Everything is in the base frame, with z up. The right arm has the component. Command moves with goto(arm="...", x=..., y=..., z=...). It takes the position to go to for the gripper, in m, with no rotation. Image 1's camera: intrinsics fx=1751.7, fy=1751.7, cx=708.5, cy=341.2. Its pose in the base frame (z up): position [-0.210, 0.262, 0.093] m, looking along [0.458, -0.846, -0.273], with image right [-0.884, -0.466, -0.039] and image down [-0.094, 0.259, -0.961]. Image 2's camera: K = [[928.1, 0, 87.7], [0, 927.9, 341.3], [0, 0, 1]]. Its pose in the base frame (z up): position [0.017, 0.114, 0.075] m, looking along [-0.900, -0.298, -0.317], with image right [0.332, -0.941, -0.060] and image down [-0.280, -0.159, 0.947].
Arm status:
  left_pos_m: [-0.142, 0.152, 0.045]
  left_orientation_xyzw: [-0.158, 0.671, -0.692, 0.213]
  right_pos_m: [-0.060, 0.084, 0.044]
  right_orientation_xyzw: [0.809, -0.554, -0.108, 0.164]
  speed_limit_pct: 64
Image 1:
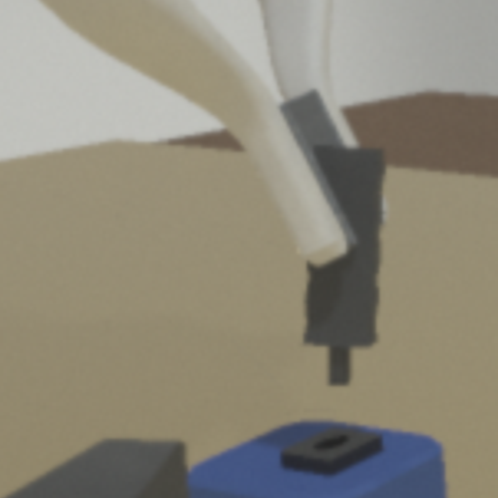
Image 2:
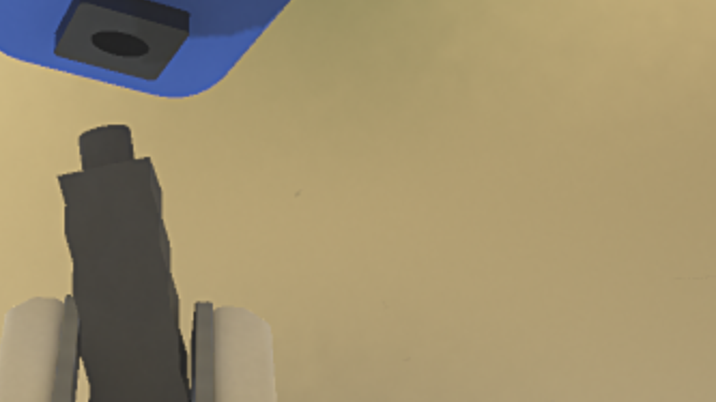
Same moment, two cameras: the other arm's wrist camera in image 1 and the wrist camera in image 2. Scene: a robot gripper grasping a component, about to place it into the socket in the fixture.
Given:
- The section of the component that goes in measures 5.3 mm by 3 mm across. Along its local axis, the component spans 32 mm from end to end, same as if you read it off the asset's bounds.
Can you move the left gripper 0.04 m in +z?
goto(arm="left", x=-0.142, y=0.152, z=0.085)
